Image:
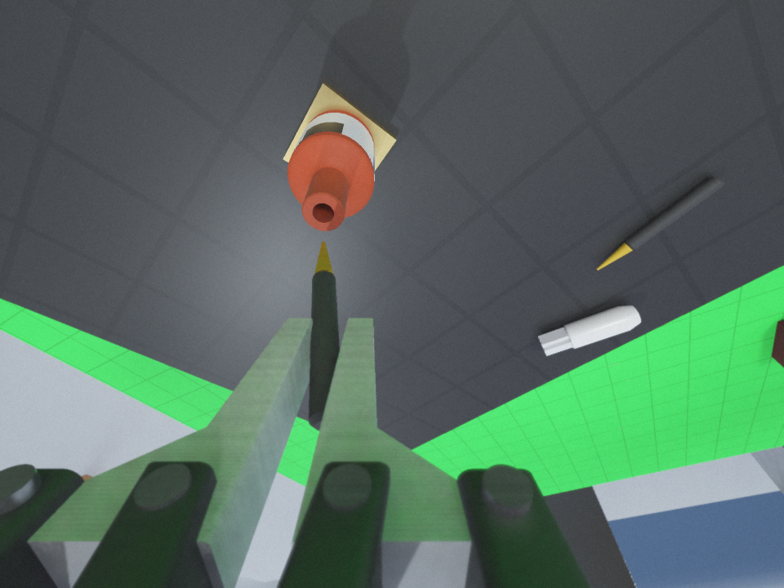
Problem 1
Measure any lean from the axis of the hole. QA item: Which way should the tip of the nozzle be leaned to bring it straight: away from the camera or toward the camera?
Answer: The tip should be leaned 3° toward the camera.
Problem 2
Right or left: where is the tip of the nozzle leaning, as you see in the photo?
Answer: left
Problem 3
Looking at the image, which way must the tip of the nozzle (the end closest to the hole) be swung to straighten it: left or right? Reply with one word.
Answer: right
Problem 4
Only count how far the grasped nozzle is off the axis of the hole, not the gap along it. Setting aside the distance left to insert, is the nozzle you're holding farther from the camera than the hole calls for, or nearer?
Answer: Farther
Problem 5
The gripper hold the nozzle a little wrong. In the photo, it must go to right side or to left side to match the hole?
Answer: Left side
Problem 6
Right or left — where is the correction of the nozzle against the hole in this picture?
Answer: Left
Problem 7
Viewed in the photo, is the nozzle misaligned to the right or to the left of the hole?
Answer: Right
